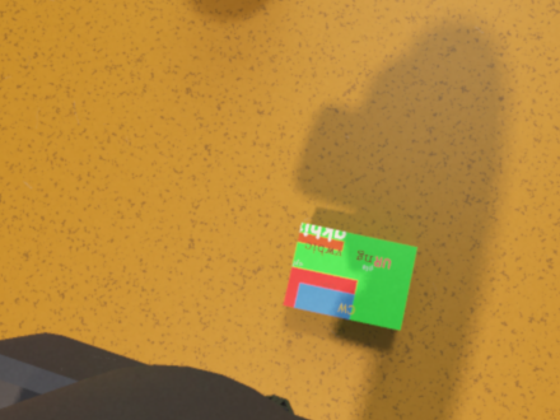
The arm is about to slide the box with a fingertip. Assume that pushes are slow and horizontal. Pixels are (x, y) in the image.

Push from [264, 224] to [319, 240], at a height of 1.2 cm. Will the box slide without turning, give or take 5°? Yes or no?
No
